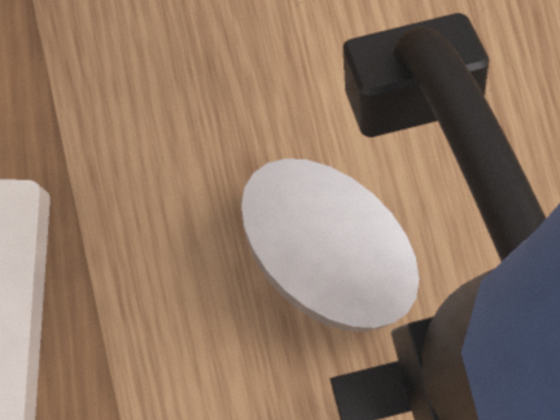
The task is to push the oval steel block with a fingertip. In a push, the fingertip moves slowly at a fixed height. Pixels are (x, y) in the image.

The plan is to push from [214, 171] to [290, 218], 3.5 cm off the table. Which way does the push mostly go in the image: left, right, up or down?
right

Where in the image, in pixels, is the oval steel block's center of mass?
[327, 248]

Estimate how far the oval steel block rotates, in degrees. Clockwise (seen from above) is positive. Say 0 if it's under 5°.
0
